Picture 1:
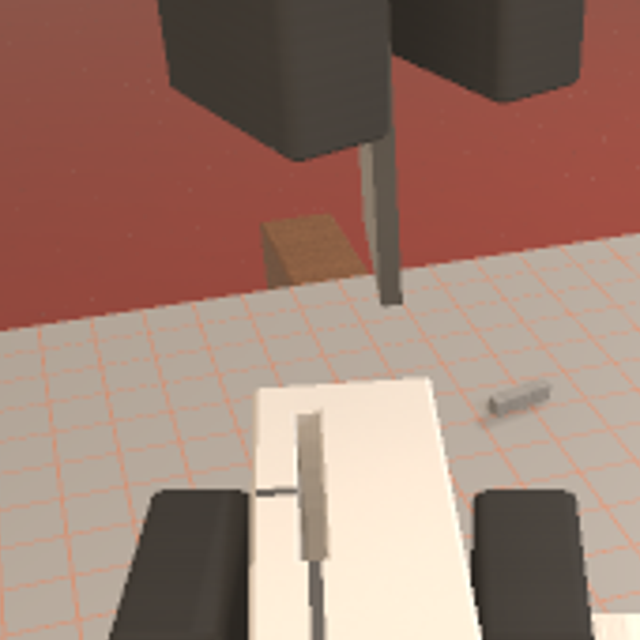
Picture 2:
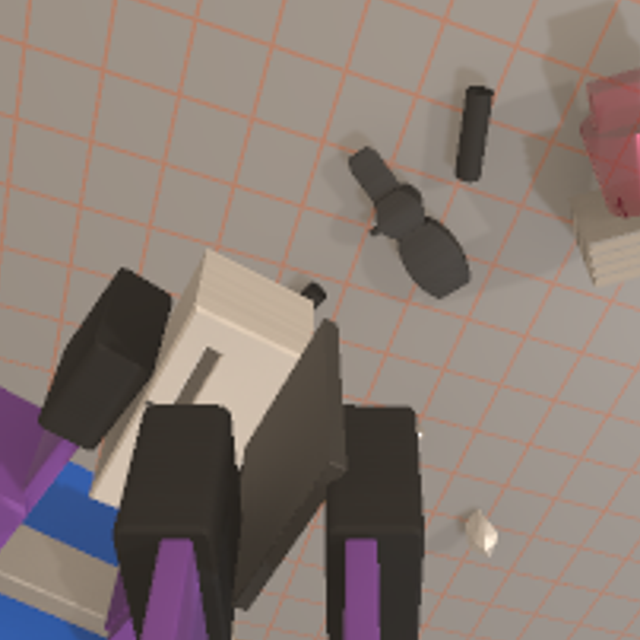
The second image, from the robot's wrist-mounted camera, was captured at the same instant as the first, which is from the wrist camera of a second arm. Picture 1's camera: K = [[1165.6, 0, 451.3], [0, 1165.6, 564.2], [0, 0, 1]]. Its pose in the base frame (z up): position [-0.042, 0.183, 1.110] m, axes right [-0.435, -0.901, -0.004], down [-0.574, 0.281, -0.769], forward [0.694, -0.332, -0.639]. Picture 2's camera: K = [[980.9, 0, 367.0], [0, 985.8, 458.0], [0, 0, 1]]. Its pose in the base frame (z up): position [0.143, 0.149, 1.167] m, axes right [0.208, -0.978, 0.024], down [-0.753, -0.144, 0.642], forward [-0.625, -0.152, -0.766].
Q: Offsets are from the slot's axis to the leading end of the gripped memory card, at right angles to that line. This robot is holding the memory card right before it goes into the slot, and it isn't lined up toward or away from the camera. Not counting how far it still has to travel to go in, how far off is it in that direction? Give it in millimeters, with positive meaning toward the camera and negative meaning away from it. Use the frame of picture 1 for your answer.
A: -20.3 mm

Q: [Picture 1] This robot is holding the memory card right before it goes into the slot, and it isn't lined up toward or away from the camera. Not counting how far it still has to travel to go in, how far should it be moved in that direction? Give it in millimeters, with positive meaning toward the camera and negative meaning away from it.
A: +20.3 mm

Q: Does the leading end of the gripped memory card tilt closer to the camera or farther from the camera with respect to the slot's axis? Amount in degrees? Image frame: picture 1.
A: Closer, 4°

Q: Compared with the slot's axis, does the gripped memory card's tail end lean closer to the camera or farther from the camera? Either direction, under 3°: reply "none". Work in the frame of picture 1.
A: Farther

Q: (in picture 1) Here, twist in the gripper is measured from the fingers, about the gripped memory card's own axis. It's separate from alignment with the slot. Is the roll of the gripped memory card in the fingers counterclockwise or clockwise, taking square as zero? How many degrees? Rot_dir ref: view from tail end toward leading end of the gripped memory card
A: Clockwise, 30°

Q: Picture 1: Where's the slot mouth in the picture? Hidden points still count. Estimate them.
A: (309, 478)

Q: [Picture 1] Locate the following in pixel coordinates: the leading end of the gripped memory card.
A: (381, 260)

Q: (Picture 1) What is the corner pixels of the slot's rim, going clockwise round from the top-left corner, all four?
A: (295, 411), (318, 410), (327, 557), (299, 559)

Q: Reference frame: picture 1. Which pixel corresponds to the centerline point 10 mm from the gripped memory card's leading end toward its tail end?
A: (376, 162)

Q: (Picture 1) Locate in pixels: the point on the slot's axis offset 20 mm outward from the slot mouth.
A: (290, 289)

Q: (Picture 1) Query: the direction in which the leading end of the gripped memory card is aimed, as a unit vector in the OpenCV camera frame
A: [0.02, 0.81, 0.59]

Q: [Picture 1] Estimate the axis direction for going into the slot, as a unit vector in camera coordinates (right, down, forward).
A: [0.00, 0.76, 0.64]

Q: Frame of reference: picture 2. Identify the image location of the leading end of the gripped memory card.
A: (289, 388)

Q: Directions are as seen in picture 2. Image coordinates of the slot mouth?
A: (180, 407)

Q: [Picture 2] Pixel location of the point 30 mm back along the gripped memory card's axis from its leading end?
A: (286, 530)

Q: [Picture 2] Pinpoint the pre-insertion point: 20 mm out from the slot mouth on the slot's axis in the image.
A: (162, 494)

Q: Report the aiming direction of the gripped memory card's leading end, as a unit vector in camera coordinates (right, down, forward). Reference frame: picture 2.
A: [-0.05, -0.59, 0.80]

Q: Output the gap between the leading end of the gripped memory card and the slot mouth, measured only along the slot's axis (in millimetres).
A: 12.6 mm

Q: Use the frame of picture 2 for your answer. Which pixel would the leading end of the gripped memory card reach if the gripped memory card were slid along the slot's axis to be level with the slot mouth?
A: (292, 337)

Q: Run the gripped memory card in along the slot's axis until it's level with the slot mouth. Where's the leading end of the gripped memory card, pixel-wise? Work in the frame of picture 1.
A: (386, 366)
